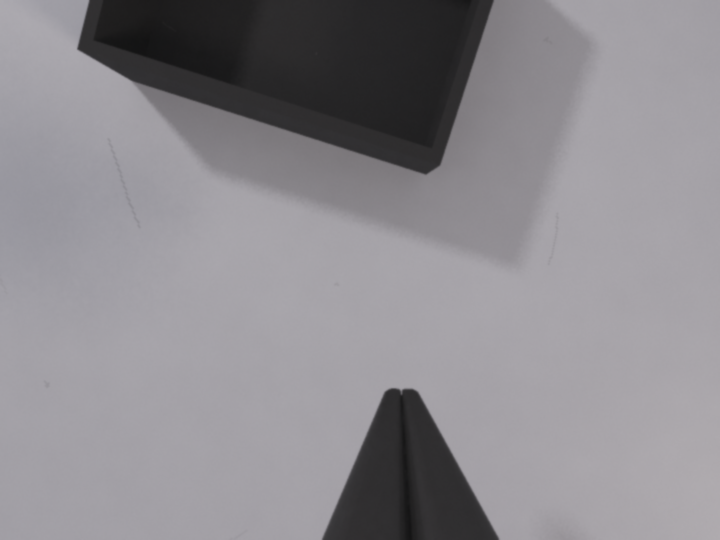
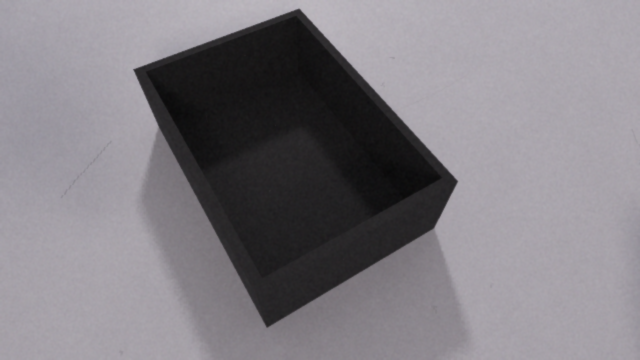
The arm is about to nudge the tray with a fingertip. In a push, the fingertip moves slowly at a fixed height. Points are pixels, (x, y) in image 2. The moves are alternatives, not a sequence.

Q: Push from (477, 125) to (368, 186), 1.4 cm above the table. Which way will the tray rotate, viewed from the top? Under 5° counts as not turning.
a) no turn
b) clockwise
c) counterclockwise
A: b

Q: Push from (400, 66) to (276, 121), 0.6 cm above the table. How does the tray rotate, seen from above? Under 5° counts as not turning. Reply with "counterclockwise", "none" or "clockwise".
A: counterclockwise

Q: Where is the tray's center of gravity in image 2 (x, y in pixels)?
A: (285, 156)

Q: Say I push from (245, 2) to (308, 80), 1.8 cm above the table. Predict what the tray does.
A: It slides, and turns clockwise by about 10° (seen from above).

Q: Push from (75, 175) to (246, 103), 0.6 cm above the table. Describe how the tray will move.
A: It slides, and turns clockwise by about 30° (seen from above).

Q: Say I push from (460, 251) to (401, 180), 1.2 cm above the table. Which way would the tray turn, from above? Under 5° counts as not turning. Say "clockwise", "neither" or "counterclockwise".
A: counterclockwise

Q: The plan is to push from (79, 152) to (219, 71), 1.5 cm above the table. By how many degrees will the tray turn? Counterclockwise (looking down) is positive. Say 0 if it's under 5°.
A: -25
